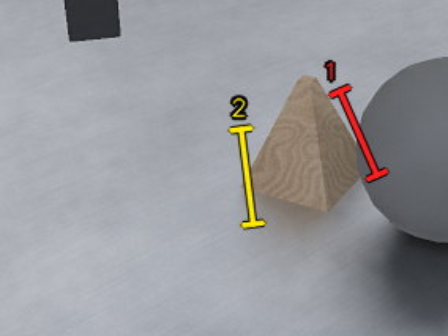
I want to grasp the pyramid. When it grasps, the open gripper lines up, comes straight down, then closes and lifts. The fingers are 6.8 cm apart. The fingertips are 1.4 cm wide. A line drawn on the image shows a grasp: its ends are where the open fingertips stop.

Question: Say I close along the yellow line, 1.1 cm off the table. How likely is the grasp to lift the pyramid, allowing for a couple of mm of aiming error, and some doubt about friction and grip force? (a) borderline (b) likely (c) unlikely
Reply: c
